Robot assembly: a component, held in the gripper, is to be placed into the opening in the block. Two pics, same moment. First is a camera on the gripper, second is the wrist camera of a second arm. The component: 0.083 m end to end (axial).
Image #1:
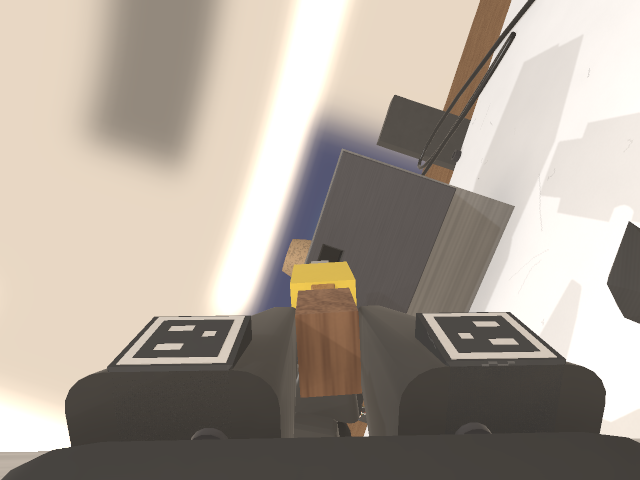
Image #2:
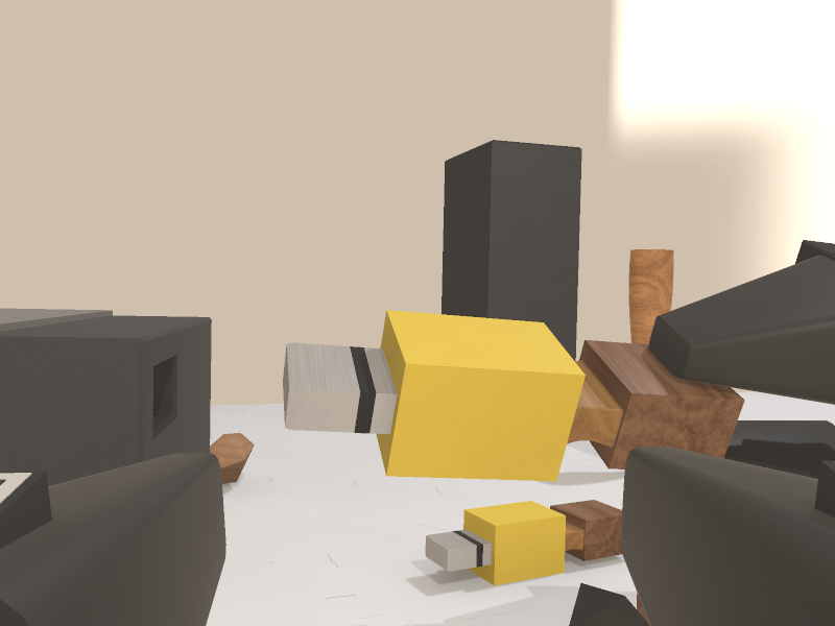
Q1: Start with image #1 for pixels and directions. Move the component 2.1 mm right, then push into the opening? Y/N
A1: No. Swing the component's tail end 4° left and 5° to the far side, pivoting on its tip. Twist it 21° clockwise, as seen from its tail end. Then make that move, and slide it straight in.
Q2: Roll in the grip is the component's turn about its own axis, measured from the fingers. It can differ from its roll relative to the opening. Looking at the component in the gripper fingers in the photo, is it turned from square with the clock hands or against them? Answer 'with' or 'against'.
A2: against
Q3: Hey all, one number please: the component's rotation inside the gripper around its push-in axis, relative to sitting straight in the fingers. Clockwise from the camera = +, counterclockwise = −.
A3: -3°
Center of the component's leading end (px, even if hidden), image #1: (320, 278)
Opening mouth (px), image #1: (327, 266)
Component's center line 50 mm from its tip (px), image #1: (324, 313)
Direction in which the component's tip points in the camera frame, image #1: [-0.03, -0.13, 0.99]
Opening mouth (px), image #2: (166, 394)
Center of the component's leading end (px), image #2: (285, 383)
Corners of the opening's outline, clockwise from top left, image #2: (154, 370), (176, 358), (176, 414), (153, 434)
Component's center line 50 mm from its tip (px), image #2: (550, 398)
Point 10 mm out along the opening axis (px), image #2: (224, 394)
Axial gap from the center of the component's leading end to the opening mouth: 20.6 mm
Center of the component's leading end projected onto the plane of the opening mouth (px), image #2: (165, 383)
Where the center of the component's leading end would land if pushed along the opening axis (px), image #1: (323, 266)
